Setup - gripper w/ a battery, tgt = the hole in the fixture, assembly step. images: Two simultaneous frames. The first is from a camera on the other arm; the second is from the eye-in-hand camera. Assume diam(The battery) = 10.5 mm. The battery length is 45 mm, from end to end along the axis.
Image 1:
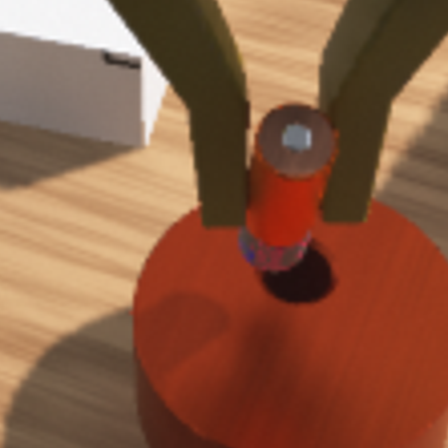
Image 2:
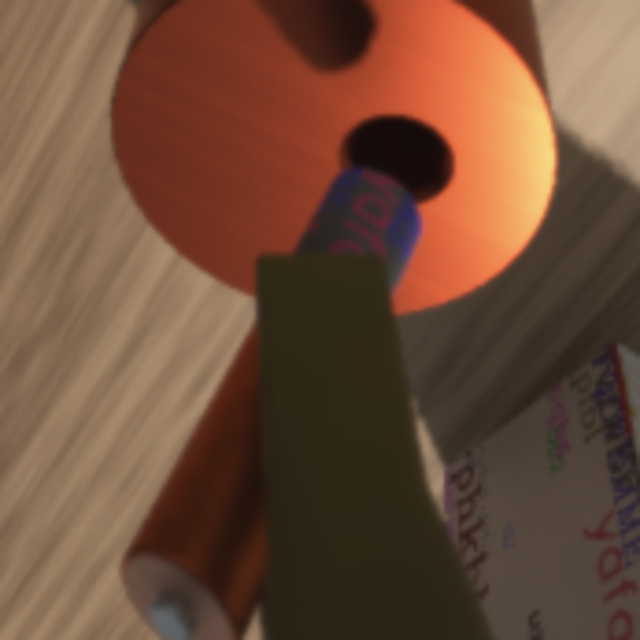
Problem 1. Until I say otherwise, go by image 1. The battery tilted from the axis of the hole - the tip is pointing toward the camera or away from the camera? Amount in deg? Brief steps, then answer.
If it were straight, the battery would be seen about 35° from end-on
It's seen about 17° from end-on
Its rear end leans 35 - 17 = 18° toward the camera, so its tip points away from the camera
=> away, 18 degrees

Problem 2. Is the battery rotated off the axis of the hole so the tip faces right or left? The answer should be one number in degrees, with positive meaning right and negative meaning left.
-3

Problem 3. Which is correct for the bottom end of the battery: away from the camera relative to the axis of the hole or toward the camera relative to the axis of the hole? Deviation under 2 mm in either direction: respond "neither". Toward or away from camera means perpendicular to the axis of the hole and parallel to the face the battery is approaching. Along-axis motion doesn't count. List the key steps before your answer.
Image 1: tip at [272, 238], hole at [297, 269]
Image 2: tip at [375, 207], hole at [396, 161]
Let g be the gap along the axis, d the offset away from image 1's camera, and s the offset to the right in image 1
s ≈ -4.3 mm
In image 1 it looks 4.1 mm out along the axis: 0.56 g + 0.83 d + 0.01 s = 4.1
In image 2 it looks -2.2 mm across the axis (right is positive): 0.97 d - 0.23 s = -2.2
Solving: g = 12.3 mm, d = -3.3 mm
=> toward

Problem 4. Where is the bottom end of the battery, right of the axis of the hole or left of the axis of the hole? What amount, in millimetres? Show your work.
Tip at [272, 238], hole at [297, 269]
Gap along the axis ≈ 12.2 mm
Pushed straight in, it lands at [268, 283]
Its miss has a component of 27.1 px left
Scale that way ≈ 6.32 px/mm
Offset = 27.1 / 6.32 = 4.3 mm
=> left, 4.3 mm
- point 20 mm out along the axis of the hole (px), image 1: [304, 194]
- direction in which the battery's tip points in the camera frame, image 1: [0.04, 0.40, 0.91]
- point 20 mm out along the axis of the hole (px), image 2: [396, 307]
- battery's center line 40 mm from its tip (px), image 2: [201, 560]
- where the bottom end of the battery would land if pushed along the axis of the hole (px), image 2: [377, 125]
